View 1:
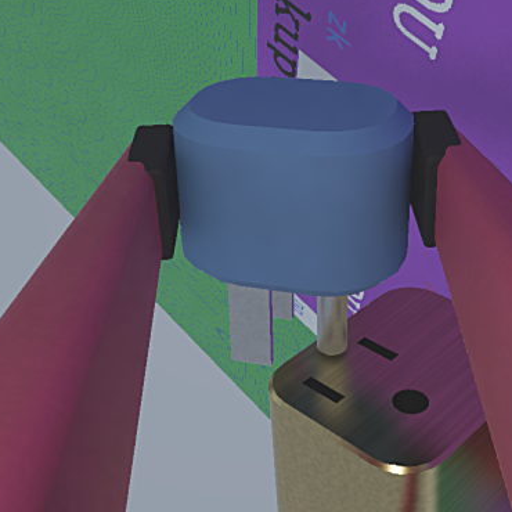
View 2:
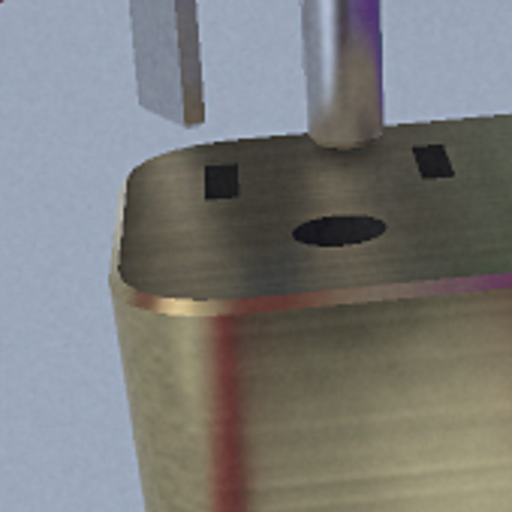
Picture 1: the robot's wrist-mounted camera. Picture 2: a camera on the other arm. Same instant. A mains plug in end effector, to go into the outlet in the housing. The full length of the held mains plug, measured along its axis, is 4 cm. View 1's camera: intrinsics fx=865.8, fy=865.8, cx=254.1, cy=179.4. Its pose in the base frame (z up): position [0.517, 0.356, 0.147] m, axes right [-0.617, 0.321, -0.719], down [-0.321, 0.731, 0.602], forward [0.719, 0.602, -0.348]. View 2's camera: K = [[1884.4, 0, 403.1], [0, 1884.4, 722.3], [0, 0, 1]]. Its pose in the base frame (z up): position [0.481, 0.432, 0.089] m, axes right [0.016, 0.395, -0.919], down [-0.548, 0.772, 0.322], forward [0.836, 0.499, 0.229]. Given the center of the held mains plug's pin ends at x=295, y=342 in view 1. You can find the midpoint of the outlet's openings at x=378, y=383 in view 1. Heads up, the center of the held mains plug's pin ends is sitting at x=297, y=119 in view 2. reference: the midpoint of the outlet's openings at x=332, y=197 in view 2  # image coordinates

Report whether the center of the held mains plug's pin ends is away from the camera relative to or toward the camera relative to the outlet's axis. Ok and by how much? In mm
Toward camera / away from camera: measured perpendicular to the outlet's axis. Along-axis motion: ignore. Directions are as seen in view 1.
away, 9.4 mm
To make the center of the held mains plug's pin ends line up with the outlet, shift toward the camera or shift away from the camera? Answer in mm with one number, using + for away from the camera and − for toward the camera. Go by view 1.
-9.4
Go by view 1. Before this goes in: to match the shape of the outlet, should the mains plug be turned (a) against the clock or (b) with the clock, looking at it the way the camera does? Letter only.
b
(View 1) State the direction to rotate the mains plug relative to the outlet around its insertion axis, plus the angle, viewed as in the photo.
clockwise, 29°
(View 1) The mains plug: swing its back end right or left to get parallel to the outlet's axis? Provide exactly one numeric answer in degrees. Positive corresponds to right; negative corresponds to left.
-2
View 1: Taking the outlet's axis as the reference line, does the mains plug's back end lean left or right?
right
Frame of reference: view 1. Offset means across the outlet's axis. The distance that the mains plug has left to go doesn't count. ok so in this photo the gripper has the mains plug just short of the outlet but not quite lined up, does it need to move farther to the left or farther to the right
farther to the right
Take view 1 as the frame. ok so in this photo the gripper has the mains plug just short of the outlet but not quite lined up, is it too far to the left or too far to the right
too far to the left
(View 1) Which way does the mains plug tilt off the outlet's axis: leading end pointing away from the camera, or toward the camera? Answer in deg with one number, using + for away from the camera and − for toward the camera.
-2
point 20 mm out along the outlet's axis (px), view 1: x=378, y=269
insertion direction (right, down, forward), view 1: [0.06, 0.89, 0.45]
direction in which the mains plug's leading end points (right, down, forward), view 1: [0.03, 0.91, 0.42]
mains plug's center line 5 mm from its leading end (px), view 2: x=293, y=38
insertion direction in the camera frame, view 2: [0.07, 0.83, 0.55]
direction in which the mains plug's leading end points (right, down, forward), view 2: [0.02, 0.84, 0.54]
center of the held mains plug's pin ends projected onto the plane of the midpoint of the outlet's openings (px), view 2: x=297, y=125
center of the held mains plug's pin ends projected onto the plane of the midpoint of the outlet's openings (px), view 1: x=295, y=344
